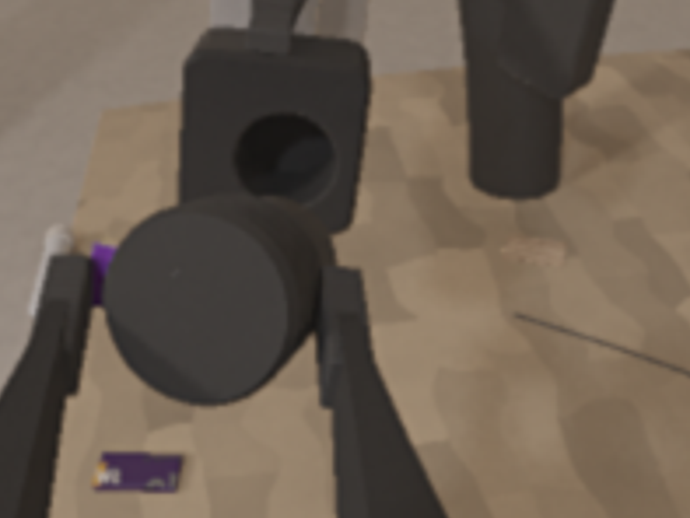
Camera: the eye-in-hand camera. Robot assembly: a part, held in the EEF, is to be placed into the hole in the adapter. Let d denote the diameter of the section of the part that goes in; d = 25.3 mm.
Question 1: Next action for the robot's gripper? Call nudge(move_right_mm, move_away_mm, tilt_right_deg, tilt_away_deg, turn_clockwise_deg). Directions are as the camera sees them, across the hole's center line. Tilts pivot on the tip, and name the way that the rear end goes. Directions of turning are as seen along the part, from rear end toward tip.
nudge(-1.2, 6.8, 13, 18, 0)
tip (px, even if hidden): [272, 262]
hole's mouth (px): [285, 162]
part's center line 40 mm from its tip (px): [203, 303]
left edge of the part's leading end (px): [213, 248]
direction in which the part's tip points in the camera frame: [0.33, -0.15, 0.93]
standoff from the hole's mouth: 65.6 mm
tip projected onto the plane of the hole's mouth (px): [294, 138]
